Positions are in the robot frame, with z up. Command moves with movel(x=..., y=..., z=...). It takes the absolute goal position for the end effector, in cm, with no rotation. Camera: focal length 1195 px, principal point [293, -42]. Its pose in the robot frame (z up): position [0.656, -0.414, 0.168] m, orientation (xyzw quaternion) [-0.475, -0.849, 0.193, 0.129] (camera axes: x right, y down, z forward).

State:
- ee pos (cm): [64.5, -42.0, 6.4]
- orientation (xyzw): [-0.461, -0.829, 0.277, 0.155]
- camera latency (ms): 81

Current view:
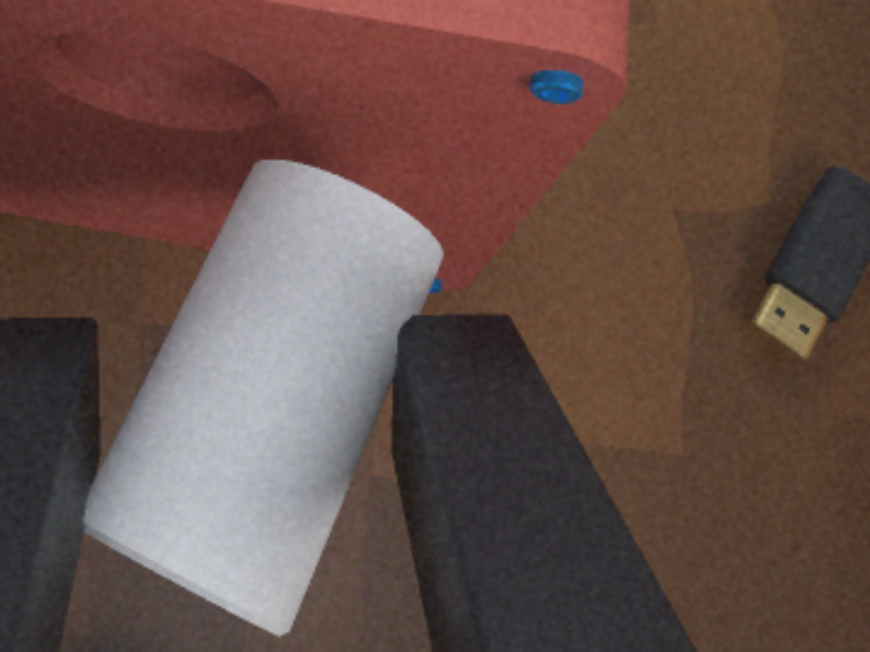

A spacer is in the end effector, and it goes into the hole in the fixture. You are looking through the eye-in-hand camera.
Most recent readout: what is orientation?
[-0.461, -0.829, 0.277, 0.155]

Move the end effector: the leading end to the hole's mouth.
movel(x=64.4, y=-44.1, z=6.3)
